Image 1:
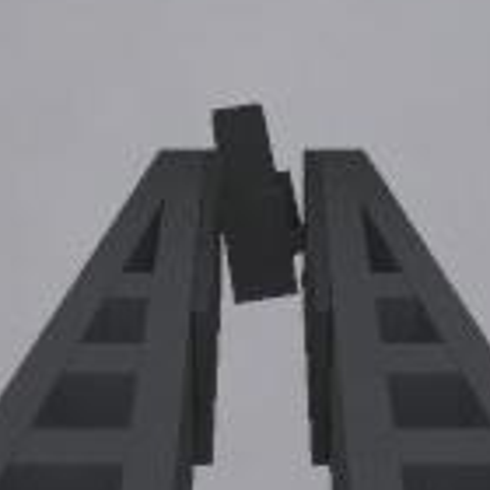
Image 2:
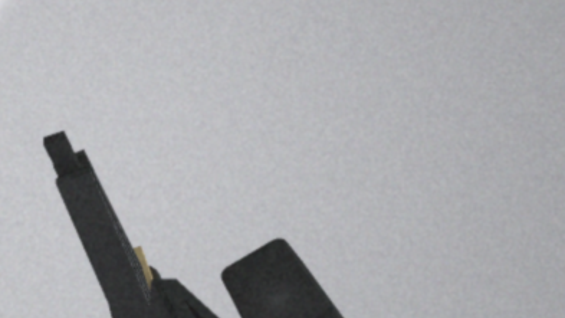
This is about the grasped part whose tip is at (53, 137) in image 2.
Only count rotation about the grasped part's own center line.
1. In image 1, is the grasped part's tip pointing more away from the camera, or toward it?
Away
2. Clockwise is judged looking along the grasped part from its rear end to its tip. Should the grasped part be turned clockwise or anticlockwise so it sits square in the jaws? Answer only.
Clockwise
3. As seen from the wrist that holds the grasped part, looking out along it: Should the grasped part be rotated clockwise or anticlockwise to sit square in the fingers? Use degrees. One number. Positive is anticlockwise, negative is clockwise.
-8
